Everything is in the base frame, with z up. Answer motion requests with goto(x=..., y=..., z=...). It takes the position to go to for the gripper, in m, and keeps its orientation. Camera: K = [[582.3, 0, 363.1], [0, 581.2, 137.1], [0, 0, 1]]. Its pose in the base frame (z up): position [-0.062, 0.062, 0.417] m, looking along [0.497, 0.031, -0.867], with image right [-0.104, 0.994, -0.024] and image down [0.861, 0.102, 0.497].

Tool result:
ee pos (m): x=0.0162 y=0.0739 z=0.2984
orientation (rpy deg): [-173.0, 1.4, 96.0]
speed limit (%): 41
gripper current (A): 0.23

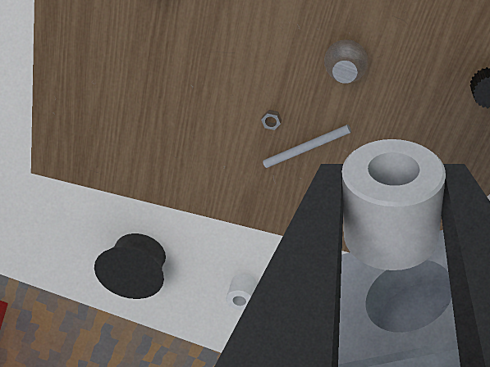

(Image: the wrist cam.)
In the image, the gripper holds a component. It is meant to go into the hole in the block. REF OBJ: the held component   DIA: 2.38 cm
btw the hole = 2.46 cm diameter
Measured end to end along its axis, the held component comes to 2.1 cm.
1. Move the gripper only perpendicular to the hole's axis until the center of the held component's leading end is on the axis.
goto(x=0.0171, y=0.0722, z=0.2993)

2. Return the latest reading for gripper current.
0.23 A
